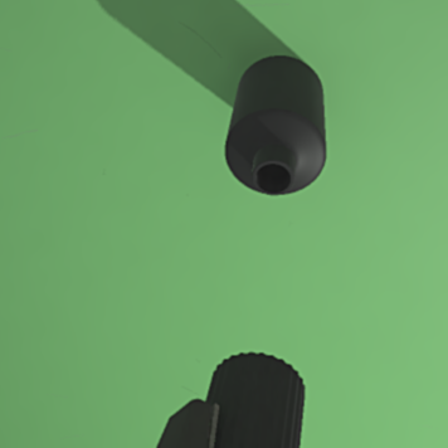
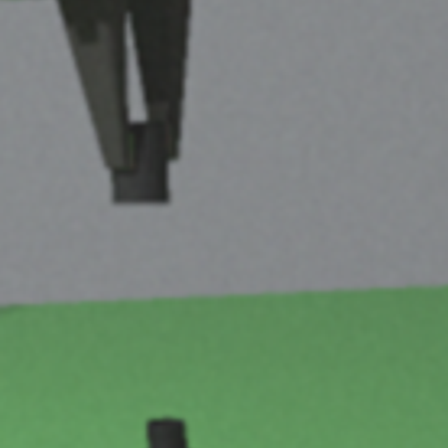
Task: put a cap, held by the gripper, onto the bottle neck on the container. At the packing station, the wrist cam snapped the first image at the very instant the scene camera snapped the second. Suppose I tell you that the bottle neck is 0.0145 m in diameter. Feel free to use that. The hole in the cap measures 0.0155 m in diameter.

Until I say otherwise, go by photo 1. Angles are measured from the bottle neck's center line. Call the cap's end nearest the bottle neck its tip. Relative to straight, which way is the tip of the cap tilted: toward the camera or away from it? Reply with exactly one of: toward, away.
away
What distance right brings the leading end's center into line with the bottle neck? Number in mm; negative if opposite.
-1
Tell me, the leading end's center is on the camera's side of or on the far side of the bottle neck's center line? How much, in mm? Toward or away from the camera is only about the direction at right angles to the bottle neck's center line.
far side, 1 mm
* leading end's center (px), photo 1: (258, 386)
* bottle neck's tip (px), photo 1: (273, 178)
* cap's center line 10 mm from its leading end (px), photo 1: (251, 425)
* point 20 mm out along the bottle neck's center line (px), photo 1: (270, 215)
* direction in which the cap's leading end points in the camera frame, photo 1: [0.11, -0.46, 0.88]
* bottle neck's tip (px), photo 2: (165, 421)
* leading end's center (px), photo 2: (140, 203)
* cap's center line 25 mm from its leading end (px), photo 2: (138, 136)
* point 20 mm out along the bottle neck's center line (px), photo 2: (159, 366)
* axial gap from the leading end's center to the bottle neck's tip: 80 mm
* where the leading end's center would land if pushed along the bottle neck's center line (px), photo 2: (163, 421)
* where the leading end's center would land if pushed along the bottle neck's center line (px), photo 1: (275, 180)
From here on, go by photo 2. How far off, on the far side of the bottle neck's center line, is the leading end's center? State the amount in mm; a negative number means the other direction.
-1
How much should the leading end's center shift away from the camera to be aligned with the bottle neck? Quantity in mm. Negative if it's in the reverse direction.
+1
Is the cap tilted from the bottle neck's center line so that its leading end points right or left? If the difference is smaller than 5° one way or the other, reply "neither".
neither
